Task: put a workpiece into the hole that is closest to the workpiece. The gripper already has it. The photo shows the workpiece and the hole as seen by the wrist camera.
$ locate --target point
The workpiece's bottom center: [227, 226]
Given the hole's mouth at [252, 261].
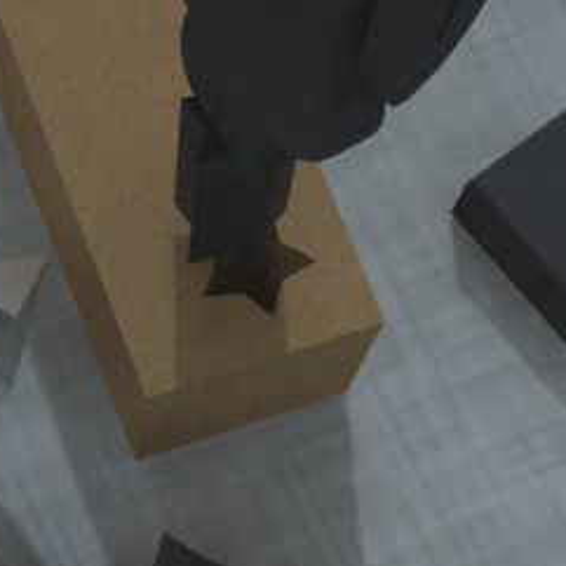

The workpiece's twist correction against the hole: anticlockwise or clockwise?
The twist correction is clockwise.

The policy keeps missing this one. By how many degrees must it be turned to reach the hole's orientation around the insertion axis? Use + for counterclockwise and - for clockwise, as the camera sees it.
-9°

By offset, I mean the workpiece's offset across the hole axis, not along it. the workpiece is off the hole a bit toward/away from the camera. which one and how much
away, 2.8 mm

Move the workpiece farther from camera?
No
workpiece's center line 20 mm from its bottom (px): [241, 120]
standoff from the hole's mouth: 2.6 mm
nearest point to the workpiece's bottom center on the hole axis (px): [255, 250]
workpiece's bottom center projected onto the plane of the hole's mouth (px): [224, 238]
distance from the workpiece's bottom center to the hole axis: 6.3 mm
